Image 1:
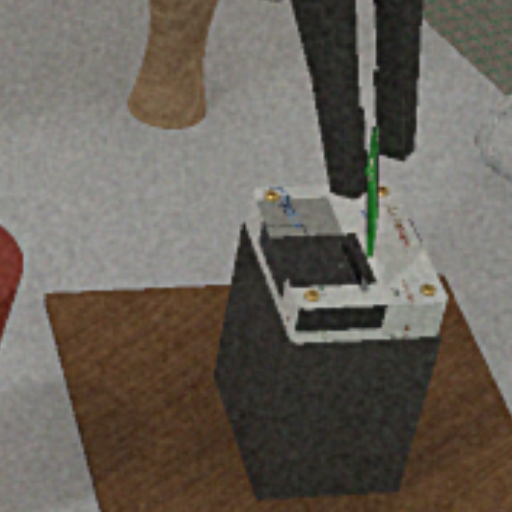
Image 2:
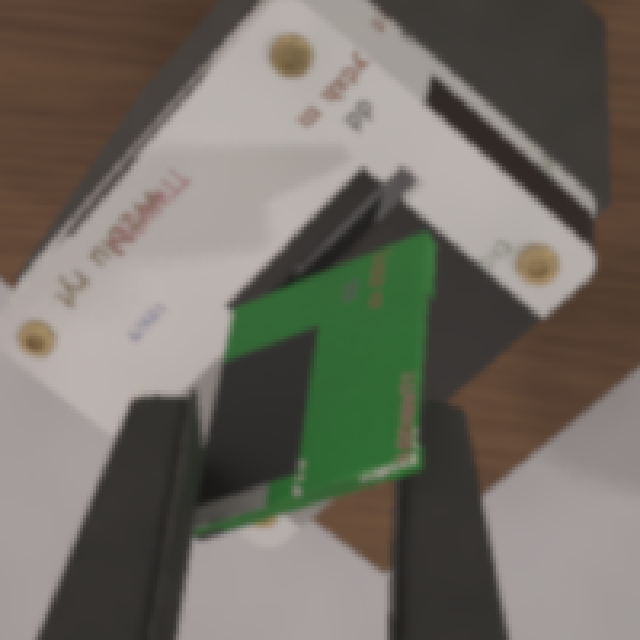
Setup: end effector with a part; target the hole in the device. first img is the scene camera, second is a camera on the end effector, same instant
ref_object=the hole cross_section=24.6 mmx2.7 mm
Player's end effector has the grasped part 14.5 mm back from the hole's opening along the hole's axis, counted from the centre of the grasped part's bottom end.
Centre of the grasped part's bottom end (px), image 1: [372, 236]
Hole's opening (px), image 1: [355, 265]
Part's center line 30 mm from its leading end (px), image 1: [372, 152]
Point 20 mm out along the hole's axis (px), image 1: [367, 214]
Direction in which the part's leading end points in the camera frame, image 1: [0.15, 0.77, 0.62]
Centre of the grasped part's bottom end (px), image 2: [332, 276]
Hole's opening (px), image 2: [339, 244]
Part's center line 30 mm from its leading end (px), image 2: [302, 486]
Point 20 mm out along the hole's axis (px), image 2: [311, 333]
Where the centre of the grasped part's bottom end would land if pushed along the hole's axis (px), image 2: [351, 215]
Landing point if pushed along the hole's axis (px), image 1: [363, 272]
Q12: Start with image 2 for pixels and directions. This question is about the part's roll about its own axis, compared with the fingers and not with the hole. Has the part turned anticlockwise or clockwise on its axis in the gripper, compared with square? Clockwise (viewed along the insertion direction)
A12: Anticlockwise
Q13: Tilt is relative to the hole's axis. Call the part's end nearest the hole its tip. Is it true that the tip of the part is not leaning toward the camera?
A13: No
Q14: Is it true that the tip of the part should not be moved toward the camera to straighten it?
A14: Yes
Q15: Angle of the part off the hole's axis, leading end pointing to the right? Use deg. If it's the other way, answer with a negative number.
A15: -6
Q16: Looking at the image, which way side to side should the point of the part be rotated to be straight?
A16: Right
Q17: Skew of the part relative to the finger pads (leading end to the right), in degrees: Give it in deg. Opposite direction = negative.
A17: 2
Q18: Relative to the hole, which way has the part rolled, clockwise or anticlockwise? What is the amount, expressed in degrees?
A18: Clockwise, 20°
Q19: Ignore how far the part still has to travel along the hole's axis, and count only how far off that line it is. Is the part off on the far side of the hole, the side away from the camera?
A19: No
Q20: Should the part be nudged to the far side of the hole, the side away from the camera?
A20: Yes
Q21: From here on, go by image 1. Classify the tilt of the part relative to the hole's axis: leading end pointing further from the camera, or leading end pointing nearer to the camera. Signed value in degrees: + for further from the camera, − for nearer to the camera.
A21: -2
